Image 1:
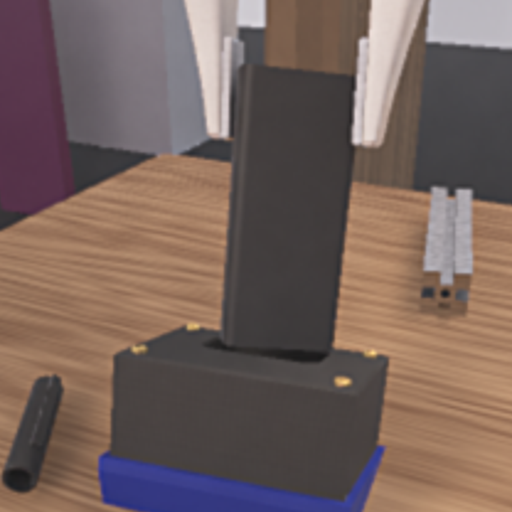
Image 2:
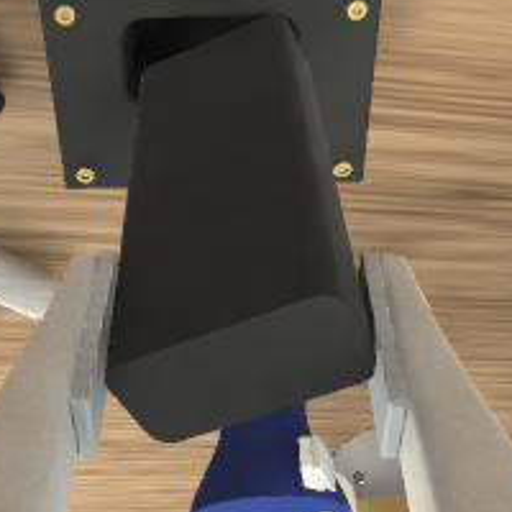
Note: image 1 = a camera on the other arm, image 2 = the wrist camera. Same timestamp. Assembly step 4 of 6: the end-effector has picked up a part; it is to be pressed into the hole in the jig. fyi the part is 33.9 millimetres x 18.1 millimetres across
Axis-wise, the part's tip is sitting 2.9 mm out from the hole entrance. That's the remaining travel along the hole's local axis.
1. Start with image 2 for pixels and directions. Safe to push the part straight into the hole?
Not yet. Roll the part 25 deg clockwise, as seen from its back end. Shift the part 3.2 mm left and 1.6 mm toward the camera. Then guide it straight in.

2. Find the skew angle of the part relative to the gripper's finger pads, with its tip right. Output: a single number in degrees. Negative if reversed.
-2

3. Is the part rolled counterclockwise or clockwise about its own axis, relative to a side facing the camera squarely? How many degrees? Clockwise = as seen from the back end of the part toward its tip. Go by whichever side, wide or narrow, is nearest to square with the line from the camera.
Counterclockwise, 23 deg

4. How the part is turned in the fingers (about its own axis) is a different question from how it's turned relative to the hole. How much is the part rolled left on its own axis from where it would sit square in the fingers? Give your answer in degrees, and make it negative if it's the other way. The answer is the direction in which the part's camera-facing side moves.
25
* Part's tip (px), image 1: (275, 341)
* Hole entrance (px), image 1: (266, 348)
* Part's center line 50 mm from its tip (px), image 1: (290, 173)
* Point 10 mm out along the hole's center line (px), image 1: (269, 317)
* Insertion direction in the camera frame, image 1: [-0.09, 0.95, 0.30]
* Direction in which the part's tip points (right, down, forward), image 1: [-0.09, 0.95, 0.31]
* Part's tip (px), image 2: (225, 75)
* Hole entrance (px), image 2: (210, 62)
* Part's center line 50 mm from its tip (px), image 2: (233, 233)
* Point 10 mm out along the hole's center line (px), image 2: (210, 86)
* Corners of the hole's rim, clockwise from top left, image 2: (121, 20), (297, 16), (293, 101), (128, 105)
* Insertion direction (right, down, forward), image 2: [-0.03, -0.53, 0.85]
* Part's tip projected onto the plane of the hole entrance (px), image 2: (225, 68)
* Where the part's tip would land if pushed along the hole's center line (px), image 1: (274, 351)
